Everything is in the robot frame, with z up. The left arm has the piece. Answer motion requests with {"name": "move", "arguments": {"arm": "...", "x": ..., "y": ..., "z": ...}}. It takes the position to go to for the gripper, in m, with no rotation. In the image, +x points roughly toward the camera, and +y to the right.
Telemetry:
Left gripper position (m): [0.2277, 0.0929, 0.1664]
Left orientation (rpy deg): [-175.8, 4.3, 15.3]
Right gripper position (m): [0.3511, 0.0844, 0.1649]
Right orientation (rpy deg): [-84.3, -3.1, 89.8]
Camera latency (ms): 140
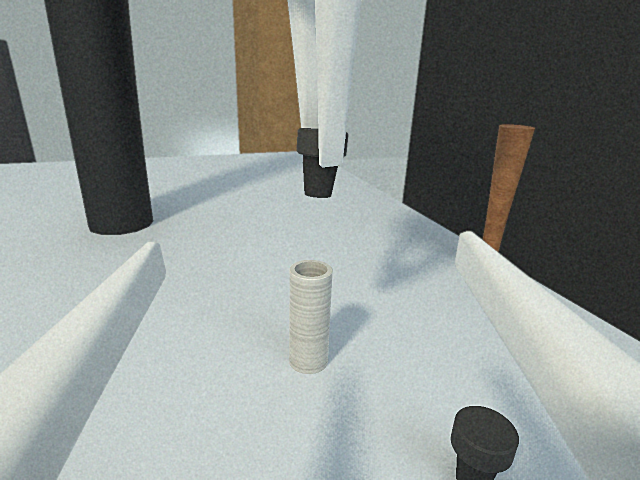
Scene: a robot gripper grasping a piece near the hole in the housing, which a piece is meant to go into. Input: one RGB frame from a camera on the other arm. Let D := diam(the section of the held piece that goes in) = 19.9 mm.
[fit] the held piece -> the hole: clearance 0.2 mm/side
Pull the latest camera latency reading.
140 ms
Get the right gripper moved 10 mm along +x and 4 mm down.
{"name": "move", "arguments": {"arm": "right", "x": 0.3611, "y": 0.0844, "z": 0.1609}}
